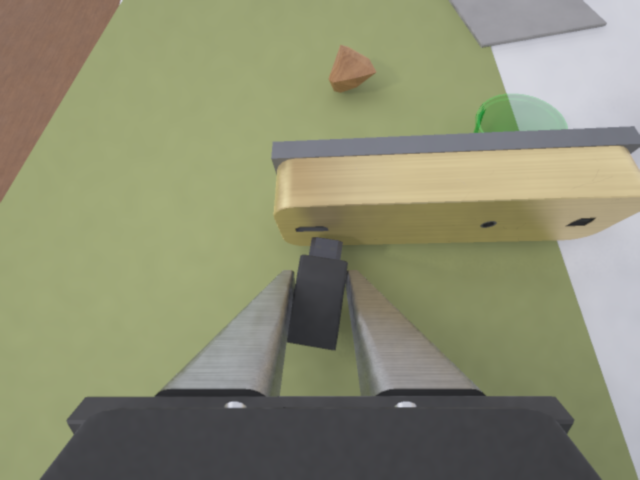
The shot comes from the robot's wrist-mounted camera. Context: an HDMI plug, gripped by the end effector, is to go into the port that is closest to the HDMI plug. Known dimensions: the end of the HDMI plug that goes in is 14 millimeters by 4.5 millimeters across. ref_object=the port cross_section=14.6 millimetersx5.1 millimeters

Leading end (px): (327, 239)
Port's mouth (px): (311, 228)
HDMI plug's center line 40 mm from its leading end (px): (312, 333)
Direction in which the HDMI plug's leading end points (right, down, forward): [0.16, -0.96, 0.23]
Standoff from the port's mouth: 3.7 mm
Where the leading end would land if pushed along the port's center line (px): (327, 232)
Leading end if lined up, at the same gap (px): (311, 236)

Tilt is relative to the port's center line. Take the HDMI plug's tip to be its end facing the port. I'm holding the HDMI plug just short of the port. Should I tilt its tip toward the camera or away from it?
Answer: Away from the camera.

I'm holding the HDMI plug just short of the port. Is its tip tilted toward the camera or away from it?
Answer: Toward the camera.

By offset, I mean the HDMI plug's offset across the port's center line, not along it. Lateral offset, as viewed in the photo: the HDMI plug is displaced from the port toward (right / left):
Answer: Right

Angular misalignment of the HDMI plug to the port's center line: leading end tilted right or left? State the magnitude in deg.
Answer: Right, 9 deg

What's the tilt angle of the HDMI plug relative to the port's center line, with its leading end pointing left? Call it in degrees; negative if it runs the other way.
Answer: -9

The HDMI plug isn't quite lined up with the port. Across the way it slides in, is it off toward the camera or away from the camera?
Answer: away

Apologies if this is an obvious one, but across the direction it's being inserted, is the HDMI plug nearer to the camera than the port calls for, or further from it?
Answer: further

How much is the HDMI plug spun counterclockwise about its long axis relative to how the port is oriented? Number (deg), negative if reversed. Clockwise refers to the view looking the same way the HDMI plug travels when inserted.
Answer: -3

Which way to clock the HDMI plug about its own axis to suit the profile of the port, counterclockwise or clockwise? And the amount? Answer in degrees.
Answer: Counterclockwise, 3 deg
